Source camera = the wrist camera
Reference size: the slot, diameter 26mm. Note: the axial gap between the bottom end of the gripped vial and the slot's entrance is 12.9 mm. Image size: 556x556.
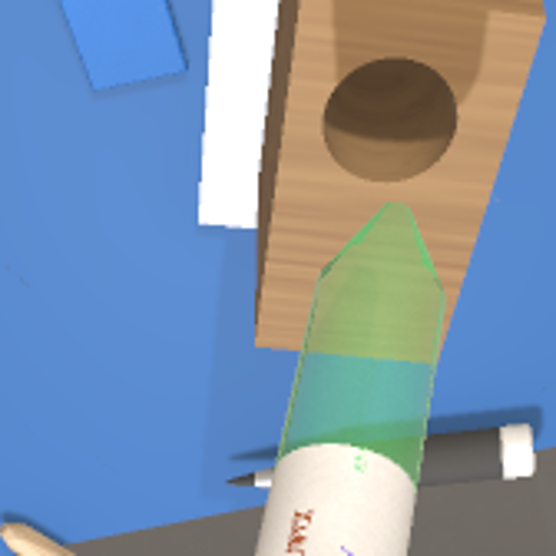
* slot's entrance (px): [389, 123]
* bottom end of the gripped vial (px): [395, 214]
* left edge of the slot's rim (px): [323, 132]
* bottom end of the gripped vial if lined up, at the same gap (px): [393, 165]
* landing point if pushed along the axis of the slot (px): [392, 172]

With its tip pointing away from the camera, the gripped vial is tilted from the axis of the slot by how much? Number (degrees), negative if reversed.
-4

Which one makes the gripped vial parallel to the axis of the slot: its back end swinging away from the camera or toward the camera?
toward

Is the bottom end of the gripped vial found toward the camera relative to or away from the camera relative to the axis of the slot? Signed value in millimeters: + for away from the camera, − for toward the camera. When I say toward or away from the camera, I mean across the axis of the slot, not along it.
10.7

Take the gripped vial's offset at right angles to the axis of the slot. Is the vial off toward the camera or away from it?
away
